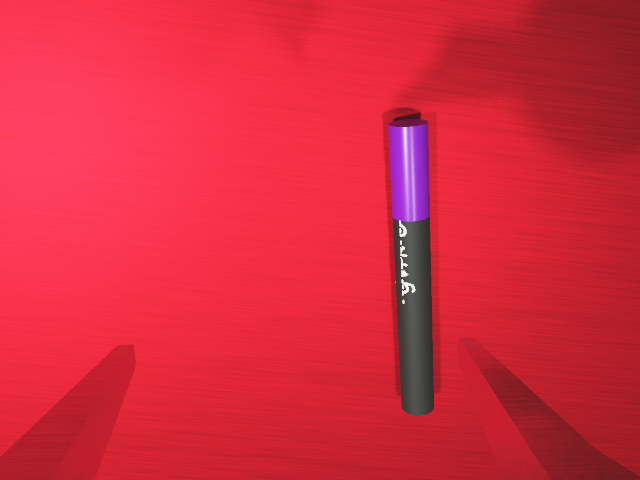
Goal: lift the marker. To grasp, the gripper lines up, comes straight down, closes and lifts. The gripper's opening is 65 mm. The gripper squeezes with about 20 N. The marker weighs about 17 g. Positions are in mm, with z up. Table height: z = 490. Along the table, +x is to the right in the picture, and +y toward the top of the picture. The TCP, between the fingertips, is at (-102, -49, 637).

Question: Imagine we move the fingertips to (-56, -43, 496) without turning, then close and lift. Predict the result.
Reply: It's held firmly, and lifts cleanly.

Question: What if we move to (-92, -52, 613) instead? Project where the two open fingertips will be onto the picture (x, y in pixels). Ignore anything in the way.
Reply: (202, 308) and (470, 303)

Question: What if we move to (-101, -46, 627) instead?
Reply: (151, 315) and (453, 310)

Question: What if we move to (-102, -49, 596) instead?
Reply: (173, 270) and (418, 266)

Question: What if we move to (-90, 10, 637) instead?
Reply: (167, 41) and (556, 41)

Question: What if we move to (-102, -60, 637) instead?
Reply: (140, 398) and (453, 390)

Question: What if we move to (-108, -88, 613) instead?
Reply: (150, 434) and (399, 428)

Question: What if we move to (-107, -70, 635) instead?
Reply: (124, 436) and (424, 428)
